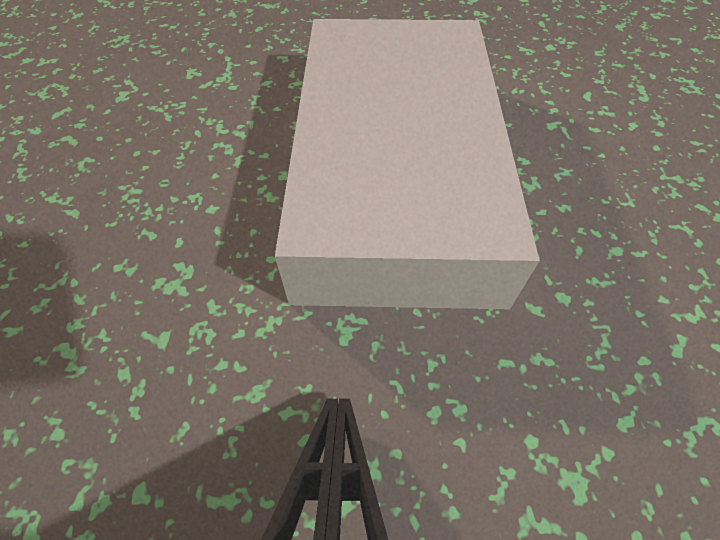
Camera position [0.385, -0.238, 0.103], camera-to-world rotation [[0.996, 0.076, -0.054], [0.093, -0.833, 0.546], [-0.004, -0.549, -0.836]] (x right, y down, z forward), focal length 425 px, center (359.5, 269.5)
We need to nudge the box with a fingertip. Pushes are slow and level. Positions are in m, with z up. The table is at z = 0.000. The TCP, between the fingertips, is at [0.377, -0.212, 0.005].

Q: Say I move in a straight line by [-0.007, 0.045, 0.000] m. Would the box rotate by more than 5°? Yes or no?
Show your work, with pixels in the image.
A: The push goes from [338, 408] to [334, 246].
In the image, it goes mostly up.
The center of mass is at [397, 142]. Projected to the push's height, it's at [395, 159].
The push's line passes left of the center of mass.
Pushing up, left of the center of mass, turns it clockwise.
Answer: Yes

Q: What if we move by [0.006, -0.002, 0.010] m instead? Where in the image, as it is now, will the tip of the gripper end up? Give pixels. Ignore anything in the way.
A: [364, 405]

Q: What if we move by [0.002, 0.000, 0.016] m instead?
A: [347, 387]
